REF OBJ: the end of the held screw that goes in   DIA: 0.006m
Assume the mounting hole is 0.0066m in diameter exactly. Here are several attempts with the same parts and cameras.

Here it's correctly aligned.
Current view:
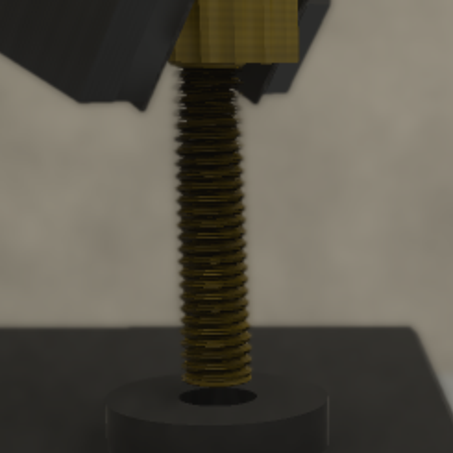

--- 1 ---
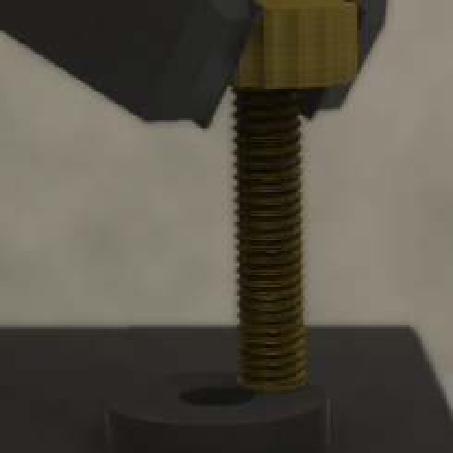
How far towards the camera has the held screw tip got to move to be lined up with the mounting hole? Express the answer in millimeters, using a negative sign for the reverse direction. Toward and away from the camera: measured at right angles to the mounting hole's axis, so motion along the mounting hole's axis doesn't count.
3.1

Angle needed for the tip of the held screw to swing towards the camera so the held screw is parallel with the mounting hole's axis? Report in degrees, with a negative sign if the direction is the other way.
4.8

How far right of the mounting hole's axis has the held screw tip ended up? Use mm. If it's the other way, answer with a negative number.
4.6
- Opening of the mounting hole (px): (217, 396)
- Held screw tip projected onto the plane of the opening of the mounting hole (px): (271, 387)
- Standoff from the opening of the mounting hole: 0.4 mm

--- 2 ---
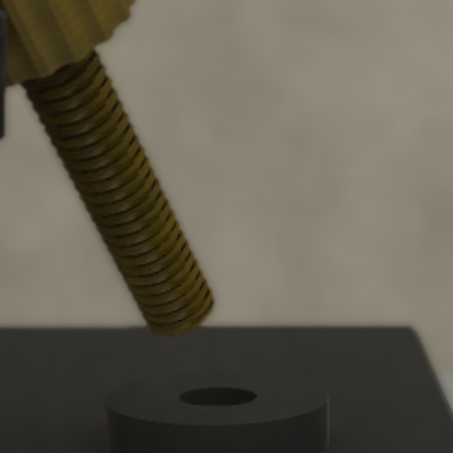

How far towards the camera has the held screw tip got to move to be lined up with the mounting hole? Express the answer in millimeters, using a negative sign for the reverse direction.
-3.0

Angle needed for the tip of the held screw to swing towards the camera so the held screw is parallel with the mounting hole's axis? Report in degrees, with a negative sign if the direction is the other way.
26.2

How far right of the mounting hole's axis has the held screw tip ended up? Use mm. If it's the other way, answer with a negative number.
-2.6
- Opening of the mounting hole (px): (217, 396)
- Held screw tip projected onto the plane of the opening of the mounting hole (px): (186, 405)
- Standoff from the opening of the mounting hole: 7.6 mm

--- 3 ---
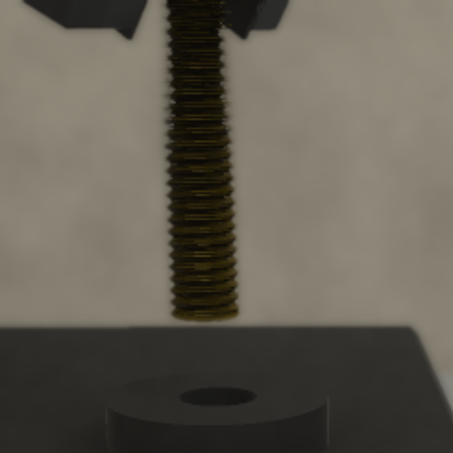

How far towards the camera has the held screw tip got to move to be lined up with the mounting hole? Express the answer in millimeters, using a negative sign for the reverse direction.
1.6

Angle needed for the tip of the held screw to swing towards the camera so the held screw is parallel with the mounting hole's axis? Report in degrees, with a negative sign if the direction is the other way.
0.0

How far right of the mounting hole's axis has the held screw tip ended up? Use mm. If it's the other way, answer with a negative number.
-0.8
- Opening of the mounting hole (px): (217, 396)
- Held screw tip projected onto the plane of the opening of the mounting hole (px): (208, 392)
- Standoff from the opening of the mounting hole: 6.5 mm
